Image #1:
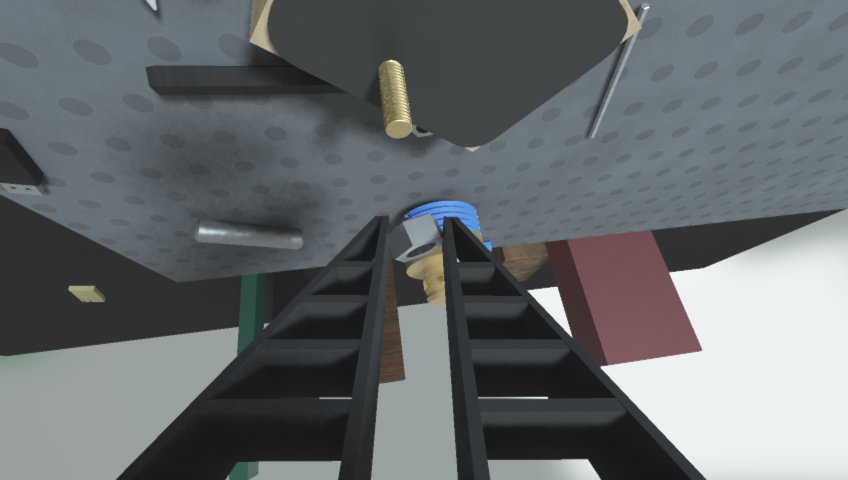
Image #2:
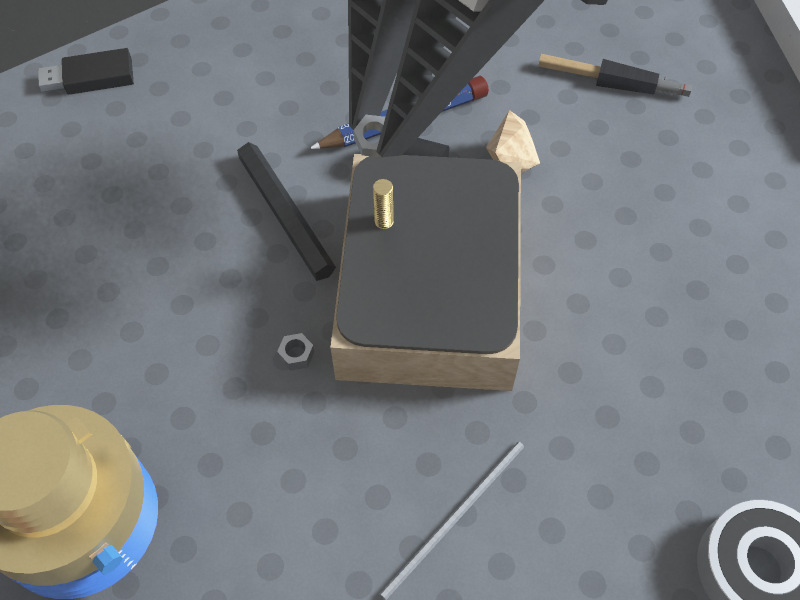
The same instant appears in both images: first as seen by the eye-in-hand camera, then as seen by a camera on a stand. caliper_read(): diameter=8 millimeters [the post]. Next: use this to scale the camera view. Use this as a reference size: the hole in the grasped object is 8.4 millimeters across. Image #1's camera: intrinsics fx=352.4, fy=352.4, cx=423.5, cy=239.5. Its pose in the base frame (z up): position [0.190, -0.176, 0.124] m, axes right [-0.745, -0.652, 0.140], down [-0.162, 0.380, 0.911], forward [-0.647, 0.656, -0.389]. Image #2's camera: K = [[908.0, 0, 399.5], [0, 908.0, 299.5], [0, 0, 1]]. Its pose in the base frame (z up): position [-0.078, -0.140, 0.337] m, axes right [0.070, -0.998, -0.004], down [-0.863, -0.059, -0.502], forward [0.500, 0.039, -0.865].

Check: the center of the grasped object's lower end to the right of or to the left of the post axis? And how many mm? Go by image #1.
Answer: 0.4 mm left
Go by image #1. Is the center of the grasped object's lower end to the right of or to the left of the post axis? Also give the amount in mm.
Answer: 0.4 mm left
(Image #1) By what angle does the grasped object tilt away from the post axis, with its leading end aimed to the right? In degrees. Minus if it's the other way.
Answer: -15
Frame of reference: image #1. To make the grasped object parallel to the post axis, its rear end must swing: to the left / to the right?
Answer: Left
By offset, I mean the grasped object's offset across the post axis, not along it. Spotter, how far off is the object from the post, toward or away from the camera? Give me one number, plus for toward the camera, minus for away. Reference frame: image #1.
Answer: -3.1 mm
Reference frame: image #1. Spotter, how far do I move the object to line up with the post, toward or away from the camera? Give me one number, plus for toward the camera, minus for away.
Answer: +3.1 mm
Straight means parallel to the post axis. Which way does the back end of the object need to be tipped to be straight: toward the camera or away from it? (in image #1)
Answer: The back end needs to be tipped toward the camera.
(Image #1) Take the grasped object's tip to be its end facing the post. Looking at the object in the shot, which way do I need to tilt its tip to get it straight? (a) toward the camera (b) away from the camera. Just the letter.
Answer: b
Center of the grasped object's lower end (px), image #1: (411, 227)
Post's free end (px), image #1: (399, 129)
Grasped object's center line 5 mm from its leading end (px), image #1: (418, 243)
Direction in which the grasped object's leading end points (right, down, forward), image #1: [-0.40, -0.88, 0.26]
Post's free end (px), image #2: (382, 186)
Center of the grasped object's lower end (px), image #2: (373, 140)
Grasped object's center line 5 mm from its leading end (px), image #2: (374, 134)
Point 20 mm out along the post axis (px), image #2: (381, 153)
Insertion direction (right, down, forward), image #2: [0.00, 0.50, 0.87]
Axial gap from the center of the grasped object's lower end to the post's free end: 29.4 mm
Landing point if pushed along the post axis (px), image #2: (375, 190)
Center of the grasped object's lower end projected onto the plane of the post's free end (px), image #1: (398, 137)
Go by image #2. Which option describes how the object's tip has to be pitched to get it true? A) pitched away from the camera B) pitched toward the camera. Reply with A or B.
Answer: B
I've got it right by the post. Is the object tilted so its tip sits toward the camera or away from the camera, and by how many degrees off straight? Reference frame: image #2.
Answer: Tip away from the camera, 16°
